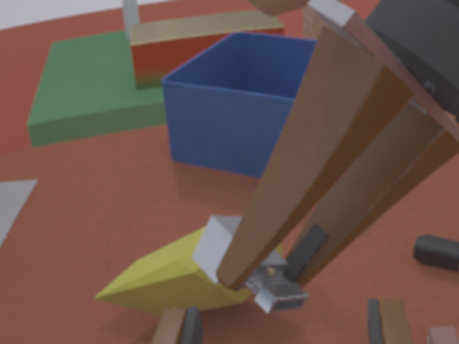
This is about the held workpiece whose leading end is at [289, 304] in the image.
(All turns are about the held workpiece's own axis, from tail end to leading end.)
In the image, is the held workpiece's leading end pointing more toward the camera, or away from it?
toward

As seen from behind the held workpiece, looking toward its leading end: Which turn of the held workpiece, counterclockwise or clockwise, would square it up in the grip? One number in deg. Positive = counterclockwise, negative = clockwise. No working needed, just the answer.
13

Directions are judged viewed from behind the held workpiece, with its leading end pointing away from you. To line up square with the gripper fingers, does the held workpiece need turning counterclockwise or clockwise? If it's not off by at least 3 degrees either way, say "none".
counterclockwise

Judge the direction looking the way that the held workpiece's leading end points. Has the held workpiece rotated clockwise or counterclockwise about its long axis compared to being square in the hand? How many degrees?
clockwise, 13 degrees
